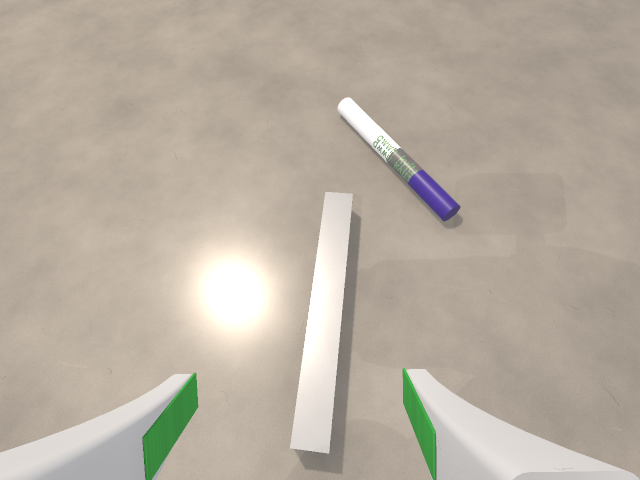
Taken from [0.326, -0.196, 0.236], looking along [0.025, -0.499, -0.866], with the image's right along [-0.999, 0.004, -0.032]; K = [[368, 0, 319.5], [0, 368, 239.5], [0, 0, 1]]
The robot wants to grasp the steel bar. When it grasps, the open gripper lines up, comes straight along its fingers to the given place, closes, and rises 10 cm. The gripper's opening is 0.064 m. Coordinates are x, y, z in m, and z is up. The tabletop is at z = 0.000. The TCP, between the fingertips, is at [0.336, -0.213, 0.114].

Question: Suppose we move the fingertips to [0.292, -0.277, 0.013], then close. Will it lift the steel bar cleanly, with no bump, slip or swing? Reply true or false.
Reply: false

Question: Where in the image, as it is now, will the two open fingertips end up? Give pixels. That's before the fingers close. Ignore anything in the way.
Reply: [333, 304] and [435, 301]

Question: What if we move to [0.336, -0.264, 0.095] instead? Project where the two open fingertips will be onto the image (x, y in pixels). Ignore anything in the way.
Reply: [230, 268] and [381, 264]

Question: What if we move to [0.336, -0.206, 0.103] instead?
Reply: [204, 417] and [399, 413]

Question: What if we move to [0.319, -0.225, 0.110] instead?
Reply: [257, 353] and [449, 348]

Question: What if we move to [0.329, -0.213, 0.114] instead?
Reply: [219, 389] and [425, 385]

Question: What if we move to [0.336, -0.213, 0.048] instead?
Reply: [242, 410] and [379, 407]

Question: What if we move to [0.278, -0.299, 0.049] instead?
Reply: [357, 246] and [469, 243]

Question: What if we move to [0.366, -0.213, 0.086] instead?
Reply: [143, 401] and [311, 397]

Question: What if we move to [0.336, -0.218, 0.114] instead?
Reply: [199, 374] and [401, 370]
